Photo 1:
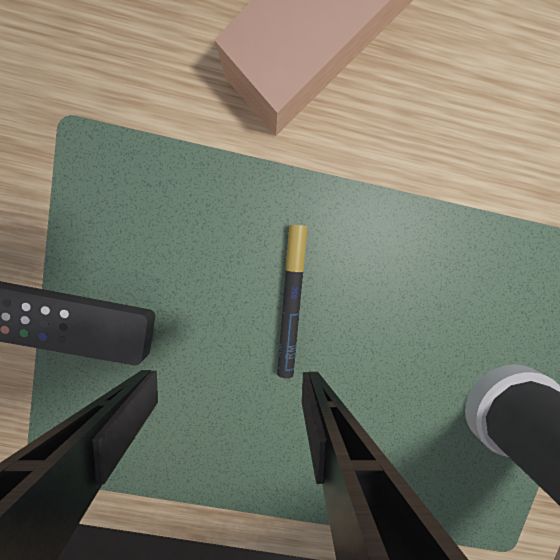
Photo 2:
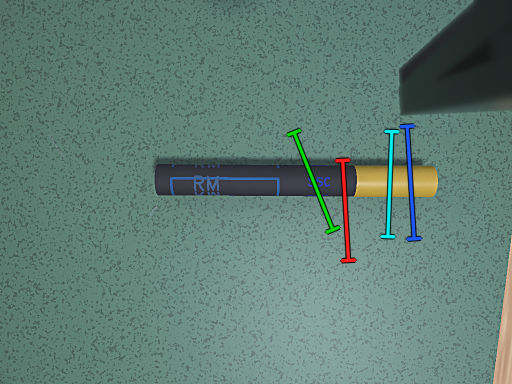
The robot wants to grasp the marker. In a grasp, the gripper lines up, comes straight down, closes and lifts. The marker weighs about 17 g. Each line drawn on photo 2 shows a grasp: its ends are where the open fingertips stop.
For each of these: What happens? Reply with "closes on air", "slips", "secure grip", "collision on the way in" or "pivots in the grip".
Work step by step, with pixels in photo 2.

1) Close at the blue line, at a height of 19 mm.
Open fingertips: (407, 126) and (414, 238)
Way in: clear.
Between the pads: nothing. They close 2 mm short of it.
Answer: closes on air
